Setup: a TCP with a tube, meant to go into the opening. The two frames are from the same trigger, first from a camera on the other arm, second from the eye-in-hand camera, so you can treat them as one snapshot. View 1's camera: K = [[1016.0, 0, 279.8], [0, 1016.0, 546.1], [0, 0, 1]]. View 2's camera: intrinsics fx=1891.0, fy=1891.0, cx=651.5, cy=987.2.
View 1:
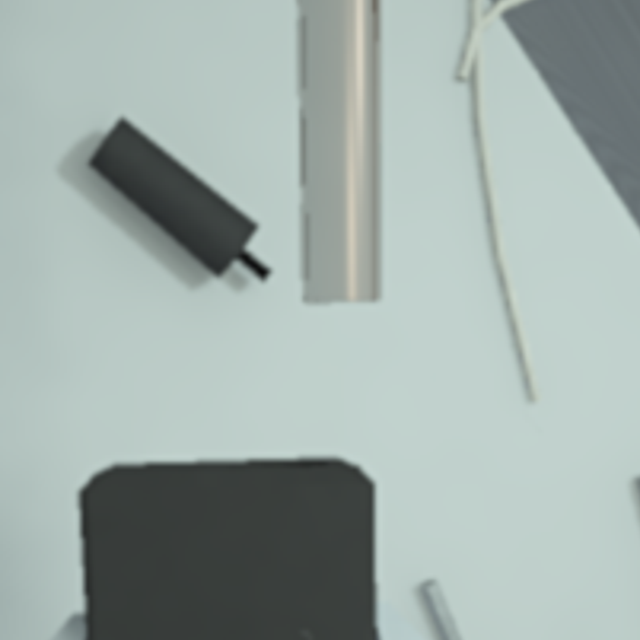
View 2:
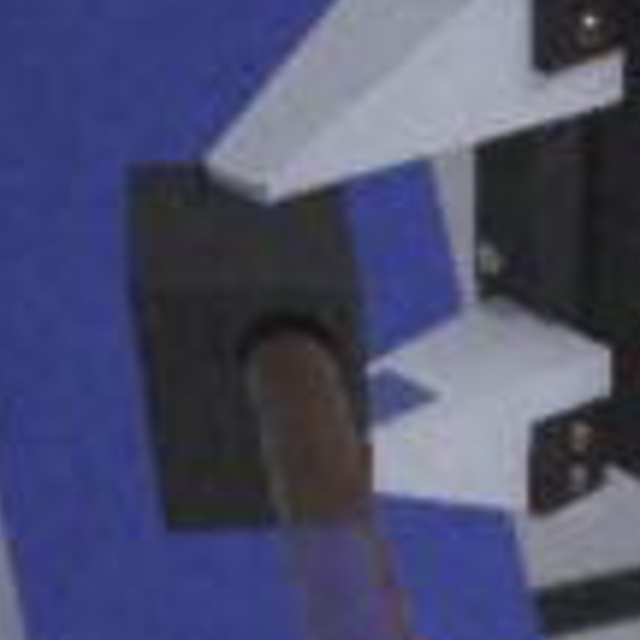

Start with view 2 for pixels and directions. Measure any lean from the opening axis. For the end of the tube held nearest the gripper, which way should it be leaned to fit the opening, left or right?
left
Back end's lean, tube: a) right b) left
a
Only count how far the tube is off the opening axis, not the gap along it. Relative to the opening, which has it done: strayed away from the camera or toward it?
toward
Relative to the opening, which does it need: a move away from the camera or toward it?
away
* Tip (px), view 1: [341, 301]
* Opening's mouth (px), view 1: [280, 464]
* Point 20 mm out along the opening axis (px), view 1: [275, 313]
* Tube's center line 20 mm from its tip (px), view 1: [339, 143]
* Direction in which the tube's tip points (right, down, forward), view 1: [0.02, 0.98, 0.20]
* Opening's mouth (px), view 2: [287, 359]
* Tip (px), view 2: [291, 375]
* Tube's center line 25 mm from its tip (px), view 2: [320, 484]
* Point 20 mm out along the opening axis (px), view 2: [296, 437]
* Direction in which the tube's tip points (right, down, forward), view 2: [-0.26, -0.69, 0.67]
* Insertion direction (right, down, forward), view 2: [-0.19, -0.70, 0.68]
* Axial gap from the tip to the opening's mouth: 21.4 mm
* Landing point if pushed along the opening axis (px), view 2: [281, 294]
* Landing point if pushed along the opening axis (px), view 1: [344, 462]
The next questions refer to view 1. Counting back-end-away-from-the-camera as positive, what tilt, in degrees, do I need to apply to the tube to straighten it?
4.0 degrees
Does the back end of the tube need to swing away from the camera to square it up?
Yes
